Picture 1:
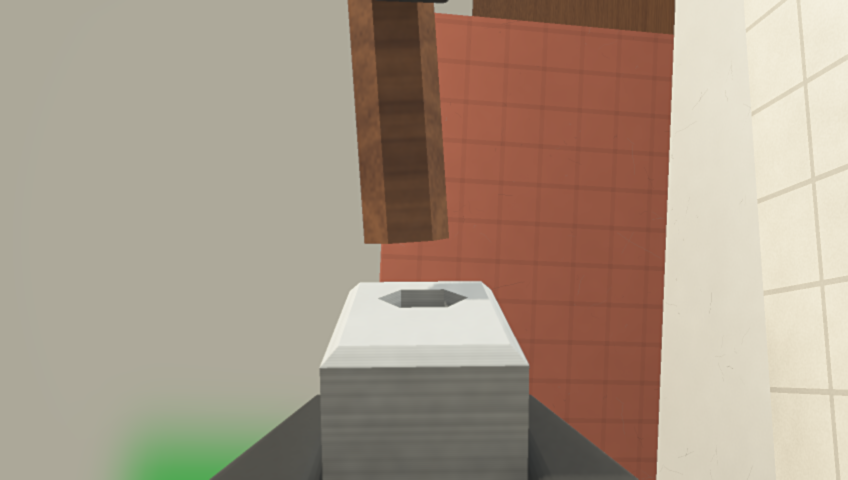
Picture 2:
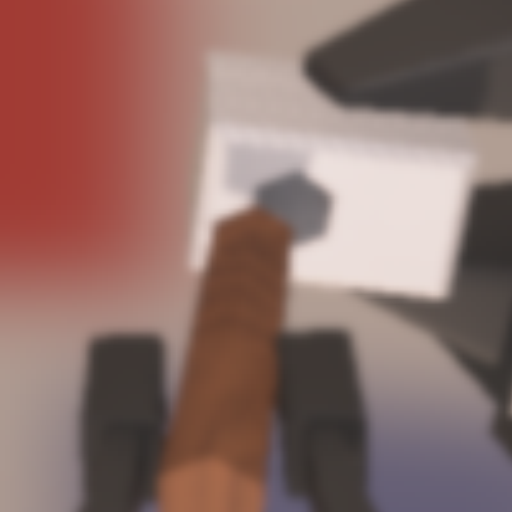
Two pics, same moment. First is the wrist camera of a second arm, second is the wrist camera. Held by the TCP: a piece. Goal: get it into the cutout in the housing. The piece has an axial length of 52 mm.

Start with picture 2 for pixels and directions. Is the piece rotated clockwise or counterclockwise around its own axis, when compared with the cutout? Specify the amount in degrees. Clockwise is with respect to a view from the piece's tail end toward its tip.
6° counterclockwise
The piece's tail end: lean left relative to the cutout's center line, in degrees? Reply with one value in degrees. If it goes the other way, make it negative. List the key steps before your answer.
Tip at (252, 244)
50 mm back along its center line: (211, 495)
If it were straight, that would be at (273, 479)
The difference has a component of 63.6 px left
At about 10.49 px/mm, that's 63.6 / 10.49 = 6.1 mm
Its tail end leans asin(6.1 / 50) = 7° that way, so its tip points right
Final answer: 7
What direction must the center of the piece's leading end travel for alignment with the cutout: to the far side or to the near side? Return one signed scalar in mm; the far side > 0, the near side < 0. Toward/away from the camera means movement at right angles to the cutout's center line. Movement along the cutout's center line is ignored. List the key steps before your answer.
Picture 2: tip at (252, 244), cutout at (291, 211)
Picture 1: tip at (407, 241), cutout at (422, 298)
Let g be the gap along the axis, d the offset away from picture 2's camera, and s the offset to the right in picture 2
s ≈ -5.3 mm
In picture 2 it looks 3.4 mm out along the axis: 0.43 g + 0.9 d + 0.03 s = 3.4
In picture 1 it looks 7.6 mm out along the axis: 0.97 g - 0.06 d - 0.22 s = 7.6
Solving: g = 6.7 mm, d = 0.8 mm
Final answer: -0.8
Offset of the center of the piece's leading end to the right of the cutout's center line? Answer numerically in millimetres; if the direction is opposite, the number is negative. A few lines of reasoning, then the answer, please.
Tip at (252, 244), cutout at (291, 211)
Gap along the axis ≈ 6.7 mm
Pushed straight in, it lands at (250, 220)
Its miss has a component of 41.9 px left
Scale that way ≈ 7.88 px/mm
Offset = 41.9 / 7.88 = 5.3 mm
Final answer: -5.3
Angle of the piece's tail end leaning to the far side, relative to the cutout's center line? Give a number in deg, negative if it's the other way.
2
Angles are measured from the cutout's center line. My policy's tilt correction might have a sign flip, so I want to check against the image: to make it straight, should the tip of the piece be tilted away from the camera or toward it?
The tip should be tilted away from the camera.
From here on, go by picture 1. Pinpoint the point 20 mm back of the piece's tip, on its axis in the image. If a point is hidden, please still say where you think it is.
(397, 91)
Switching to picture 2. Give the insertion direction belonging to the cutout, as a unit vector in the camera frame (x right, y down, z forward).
[0.03, -0.38, 0.93]
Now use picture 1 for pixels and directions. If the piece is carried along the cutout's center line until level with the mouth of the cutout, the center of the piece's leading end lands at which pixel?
(407, 289)
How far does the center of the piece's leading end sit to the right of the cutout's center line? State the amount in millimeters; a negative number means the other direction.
-2.0
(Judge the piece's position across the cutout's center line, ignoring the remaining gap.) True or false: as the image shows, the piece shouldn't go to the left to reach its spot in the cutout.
True
